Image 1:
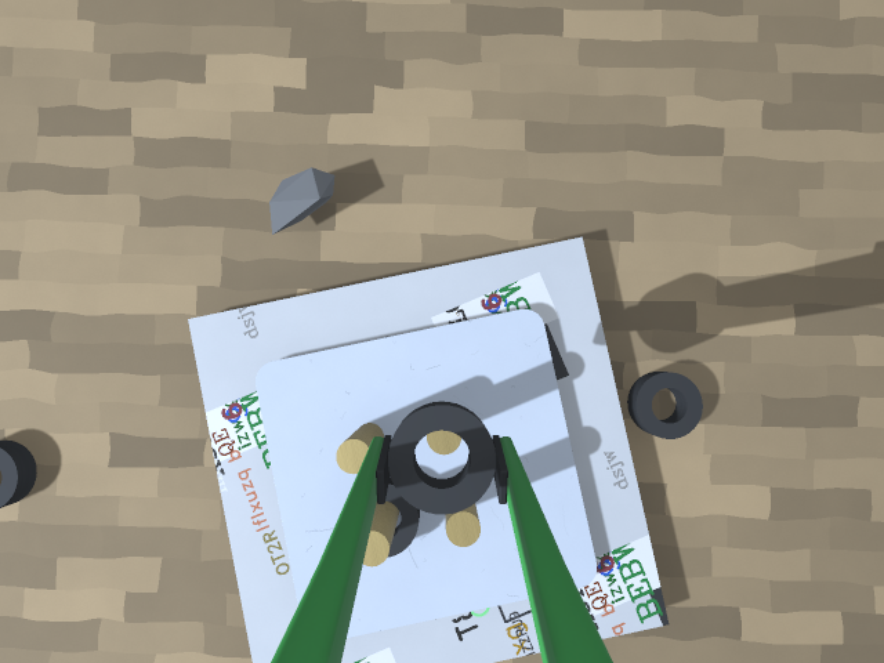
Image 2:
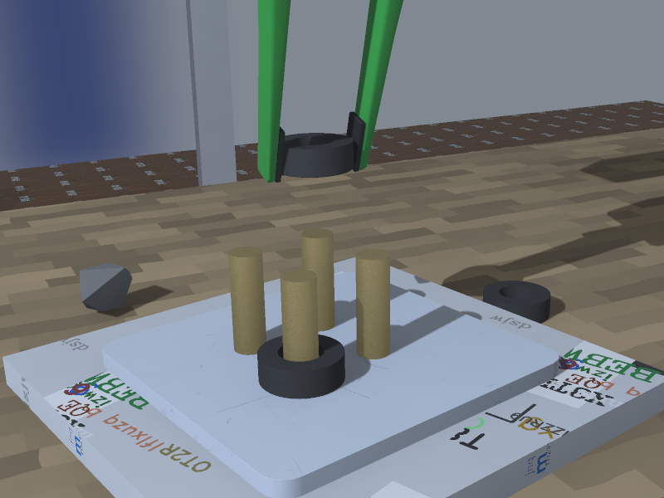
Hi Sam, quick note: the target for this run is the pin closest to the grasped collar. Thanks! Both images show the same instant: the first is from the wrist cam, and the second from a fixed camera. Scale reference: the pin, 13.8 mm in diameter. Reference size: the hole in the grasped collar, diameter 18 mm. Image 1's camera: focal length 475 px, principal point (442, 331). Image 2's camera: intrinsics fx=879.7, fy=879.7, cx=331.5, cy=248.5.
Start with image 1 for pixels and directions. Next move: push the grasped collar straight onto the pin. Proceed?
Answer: Yes. It's lined up and straight, so slide it straight on.
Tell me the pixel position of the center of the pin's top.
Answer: (444, 437)
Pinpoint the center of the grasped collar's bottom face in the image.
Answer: (441, 451)
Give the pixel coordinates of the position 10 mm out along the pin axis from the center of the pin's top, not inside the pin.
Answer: (444, 442)
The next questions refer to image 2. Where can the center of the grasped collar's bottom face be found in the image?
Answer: (313, 168)
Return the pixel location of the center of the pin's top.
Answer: (317, 233)
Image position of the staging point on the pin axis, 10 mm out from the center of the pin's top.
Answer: (316, 211)
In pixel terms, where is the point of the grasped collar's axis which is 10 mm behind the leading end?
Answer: (312, 144)
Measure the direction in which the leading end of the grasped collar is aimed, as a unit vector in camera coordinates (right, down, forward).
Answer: [0.02, 0.95, 0.32]
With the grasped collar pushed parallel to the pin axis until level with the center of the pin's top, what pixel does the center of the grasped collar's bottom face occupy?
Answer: (315, 233)
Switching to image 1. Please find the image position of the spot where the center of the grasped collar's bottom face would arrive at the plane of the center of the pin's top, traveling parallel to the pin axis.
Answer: (441, 436)
